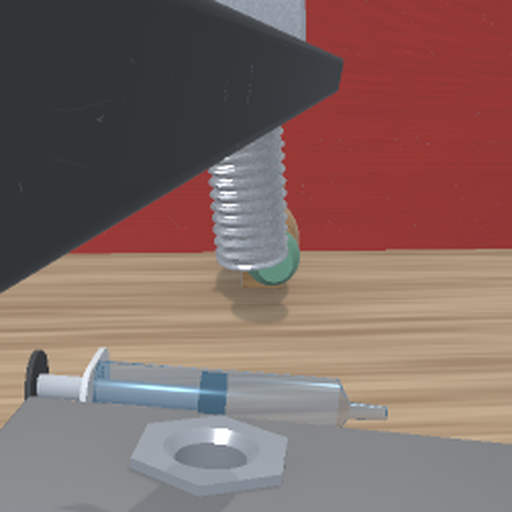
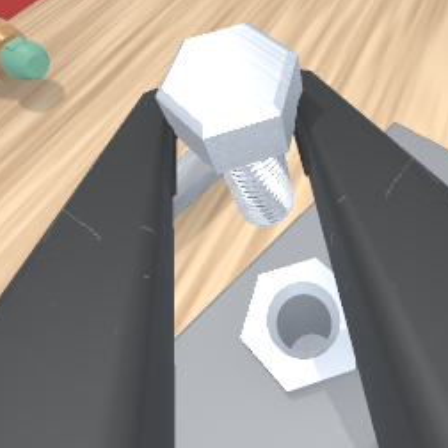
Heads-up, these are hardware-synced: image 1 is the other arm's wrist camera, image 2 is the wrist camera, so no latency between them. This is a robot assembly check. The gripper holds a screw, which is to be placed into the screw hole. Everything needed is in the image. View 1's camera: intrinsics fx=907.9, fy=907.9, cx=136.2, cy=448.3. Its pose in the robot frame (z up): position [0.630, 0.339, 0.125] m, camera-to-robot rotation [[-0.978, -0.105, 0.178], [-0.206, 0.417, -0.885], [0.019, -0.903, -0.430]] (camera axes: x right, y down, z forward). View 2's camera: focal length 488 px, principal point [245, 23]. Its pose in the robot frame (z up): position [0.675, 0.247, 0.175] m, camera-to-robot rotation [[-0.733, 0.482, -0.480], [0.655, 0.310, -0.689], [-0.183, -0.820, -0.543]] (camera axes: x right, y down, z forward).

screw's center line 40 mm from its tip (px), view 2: [228, 78]
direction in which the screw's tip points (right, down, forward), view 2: [0.16, 0.70, 0.70]
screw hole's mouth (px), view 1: [211, 447]
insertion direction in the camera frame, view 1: [-0.02, 0.90, 0.43]
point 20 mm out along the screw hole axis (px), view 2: [290, 268]
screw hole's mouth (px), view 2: [302, 317]
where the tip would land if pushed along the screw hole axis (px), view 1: [239, 428]

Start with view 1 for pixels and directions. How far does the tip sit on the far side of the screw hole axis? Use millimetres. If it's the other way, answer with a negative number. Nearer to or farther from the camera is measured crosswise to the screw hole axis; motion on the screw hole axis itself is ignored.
9

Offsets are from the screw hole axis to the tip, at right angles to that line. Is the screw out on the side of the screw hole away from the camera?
Yes
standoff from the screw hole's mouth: 30 mm
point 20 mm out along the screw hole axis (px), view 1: [218, 334]

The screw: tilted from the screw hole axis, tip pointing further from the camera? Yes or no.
yes

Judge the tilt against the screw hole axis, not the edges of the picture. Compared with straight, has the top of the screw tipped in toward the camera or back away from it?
It has tipped 9 degrees in toward the camera.
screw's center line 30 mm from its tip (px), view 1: [238, 61]
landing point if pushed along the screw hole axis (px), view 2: [285, 278]

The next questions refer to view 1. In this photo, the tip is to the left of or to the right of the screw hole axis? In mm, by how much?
right, 5 mm
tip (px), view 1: [252, 257]
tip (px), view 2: [265, 198]

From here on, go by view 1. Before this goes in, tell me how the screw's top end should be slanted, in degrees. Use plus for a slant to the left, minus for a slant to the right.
-8°

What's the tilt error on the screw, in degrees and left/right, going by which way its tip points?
8° right
